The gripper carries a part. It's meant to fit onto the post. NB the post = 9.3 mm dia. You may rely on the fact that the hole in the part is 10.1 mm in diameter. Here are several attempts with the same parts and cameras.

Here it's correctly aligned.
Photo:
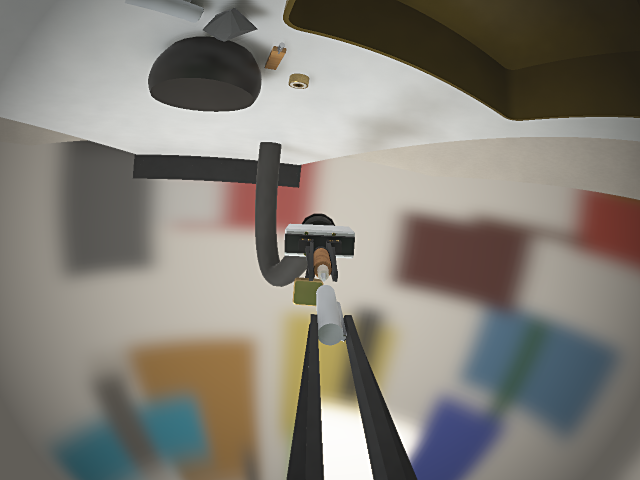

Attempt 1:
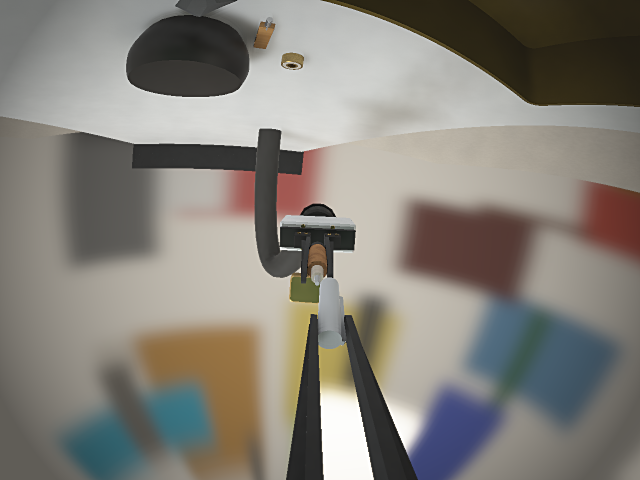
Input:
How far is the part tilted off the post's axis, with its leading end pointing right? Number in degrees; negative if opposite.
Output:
3
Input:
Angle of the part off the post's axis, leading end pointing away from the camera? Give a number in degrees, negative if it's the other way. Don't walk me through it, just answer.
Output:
-7
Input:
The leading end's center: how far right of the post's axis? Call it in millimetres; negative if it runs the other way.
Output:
7.7
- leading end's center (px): (329, 285)
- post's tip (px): (317, 283)
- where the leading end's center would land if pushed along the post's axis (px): (328, 281)
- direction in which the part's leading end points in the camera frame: [0.03, -0.35, 0.94]
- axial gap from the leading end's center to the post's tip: 5.8 mm

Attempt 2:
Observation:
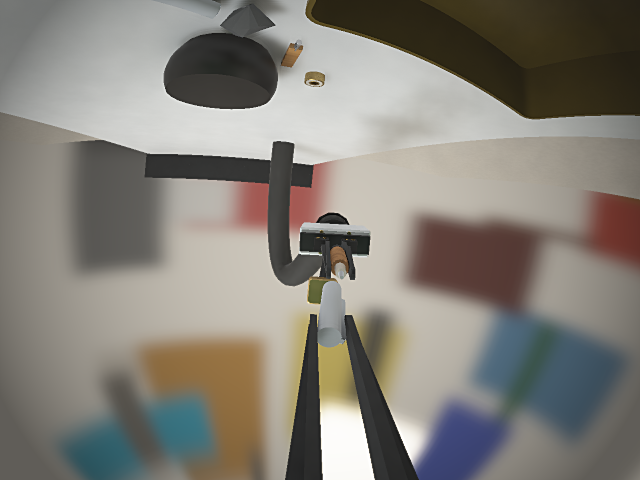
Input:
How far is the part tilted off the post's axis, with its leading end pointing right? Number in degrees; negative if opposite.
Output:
4
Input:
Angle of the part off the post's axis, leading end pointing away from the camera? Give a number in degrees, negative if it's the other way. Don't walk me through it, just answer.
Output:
-5
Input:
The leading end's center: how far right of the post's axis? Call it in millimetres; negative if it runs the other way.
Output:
-7.7
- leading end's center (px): (332, 289)
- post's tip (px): (341, 277)
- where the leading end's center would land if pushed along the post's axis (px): (331, 276)
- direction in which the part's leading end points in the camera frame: [0.07, -0.27, 0.96]
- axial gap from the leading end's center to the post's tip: 25.3 mm

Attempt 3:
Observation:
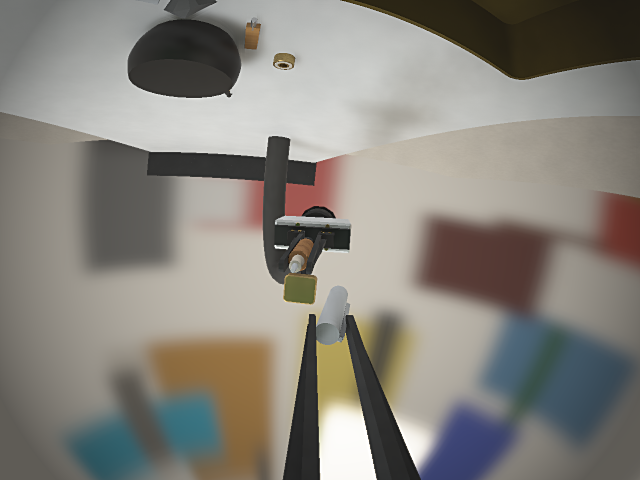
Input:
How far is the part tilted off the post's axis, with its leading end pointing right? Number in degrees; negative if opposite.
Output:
7
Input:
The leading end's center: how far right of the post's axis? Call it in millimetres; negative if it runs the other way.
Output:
31.9
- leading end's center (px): (338, 294)
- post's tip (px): (292, 270)
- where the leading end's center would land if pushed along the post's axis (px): (338, 293)
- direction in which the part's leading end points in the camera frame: [0.18, -0.17, 0.97]
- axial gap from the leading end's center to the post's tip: 0.8 mm
